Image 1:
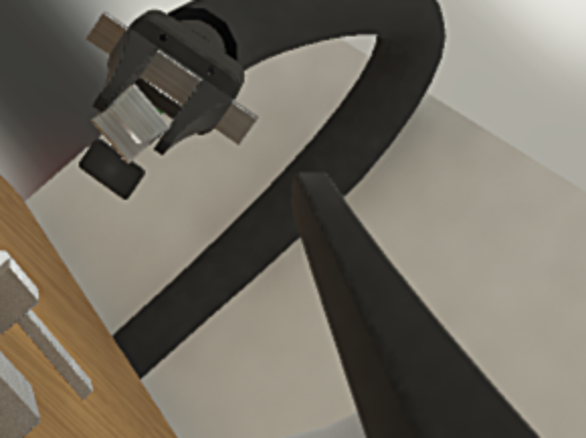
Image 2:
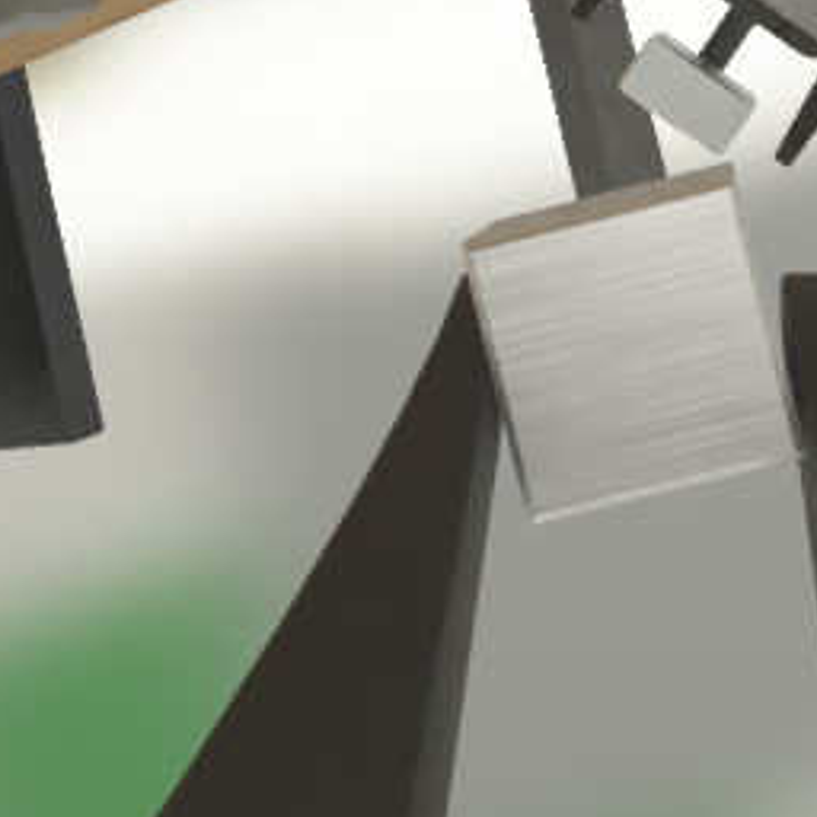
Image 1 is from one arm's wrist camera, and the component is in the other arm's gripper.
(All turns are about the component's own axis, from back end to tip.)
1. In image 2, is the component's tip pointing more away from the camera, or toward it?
away
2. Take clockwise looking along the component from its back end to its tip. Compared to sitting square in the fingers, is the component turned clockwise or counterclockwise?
counterclockwise
